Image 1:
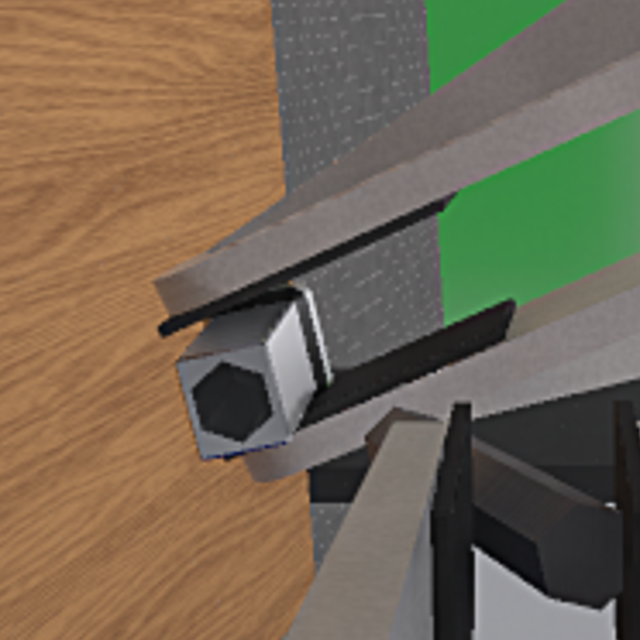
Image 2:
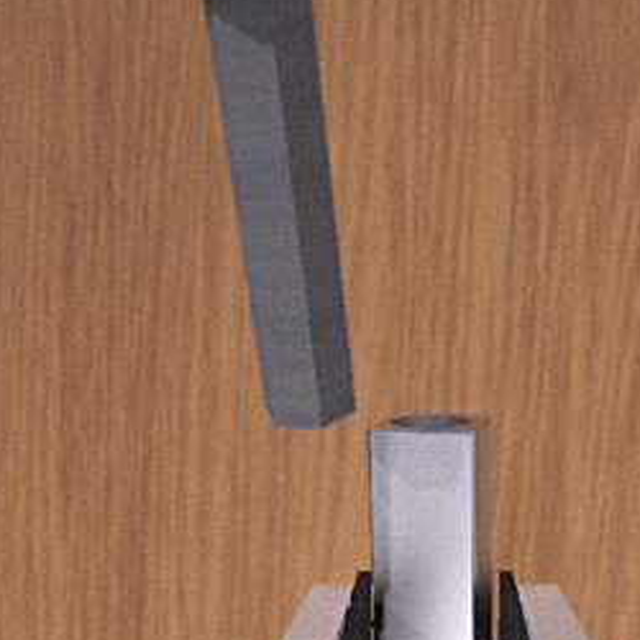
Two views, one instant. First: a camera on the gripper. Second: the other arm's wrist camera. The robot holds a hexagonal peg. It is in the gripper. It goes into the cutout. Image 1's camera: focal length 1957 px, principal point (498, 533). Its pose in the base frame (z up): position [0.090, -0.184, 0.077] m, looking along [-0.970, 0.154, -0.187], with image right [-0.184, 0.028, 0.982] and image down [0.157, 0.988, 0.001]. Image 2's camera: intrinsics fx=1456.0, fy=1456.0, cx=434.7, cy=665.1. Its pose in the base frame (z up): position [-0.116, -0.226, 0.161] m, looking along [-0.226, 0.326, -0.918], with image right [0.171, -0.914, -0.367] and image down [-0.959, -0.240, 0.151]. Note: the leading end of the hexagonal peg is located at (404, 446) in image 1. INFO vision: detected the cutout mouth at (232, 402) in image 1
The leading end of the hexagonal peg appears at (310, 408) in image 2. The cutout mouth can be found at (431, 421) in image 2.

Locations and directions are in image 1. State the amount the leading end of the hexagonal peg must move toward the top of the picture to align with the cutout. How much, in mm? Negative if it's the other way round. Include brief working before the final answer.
Tip at (404, 446), cutout at (232, 402)
Gap along the axis ≈ 4.3 mm
Pushed straight in, it lands at (406, 438)
Its miss has a component of 35.2 px toward the bottom of the picture
Scale that way ≈ 8.35 px/mm
Offset = 35.2 / 8.35 = 4.2 mm
Answer: 4.2

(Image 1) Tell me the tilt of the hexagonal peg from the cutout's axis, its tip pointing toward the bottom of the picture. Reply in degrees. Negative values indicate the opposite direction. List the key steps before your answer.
Tip at (404, 446)
50 mm back along its center line: (541, 528)
If it were straight, that would be at (368, 580)
The difference has a component of 44.5 px toward the top of the picture
At about 10.55 px/mm, that's 44.5 / 10.55 = 4.2 mm
Its rear end leans asin(4.2 / 50) = 5° that way, so its tip points toward the bottom of the picture
Answer: 5

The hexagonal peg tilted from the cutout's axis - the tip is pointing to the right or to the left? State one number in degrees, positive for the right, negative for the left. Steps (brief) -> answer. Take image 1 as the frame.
Tip at (404, 446)
50 mm back along its center line: (541, 528)
If it were straight, that would be at (368, 580)
The difference has a component of 171.5 px to the right
At about 11.09 px/mm, that's 171.5 / 11.09 = 15.5 mm
Its rear end leans asin(15.5 / 50) = 18° that way, so its tip points to the left
Answer: -18

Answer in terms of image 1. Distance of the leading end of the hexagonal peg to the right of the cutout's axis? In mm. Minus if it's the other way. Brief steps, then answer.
Tip at (404, 446), cutout at (232, 402)
Gap along the axis ≈ 4.3 mm
Pushed straight in, it lands at (406, 438)
Its miss has a component of 173.3 px to the right
Scale that way ≈ 8.59 px/mm
Offset = 173.3 / 8.59 = 20.2 mm
Answer: 20.2
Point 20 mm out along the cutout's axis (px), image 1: (204, 443)
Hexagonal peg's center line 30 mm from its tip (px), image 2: (271, 108)
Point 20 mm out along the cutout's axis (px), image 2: (428, 238)
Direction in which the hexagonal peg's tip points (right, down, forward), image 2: [0.07, 0.79, 0.61]
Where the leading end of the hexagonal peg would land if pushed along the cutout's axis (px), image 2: (312, 449)

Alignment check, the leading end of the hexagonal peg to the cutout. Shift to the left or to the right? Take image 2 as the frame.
Right

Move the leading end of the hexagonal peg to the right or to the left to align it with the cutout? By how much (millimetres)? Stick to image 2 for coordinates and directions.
Right, 13.0 mm
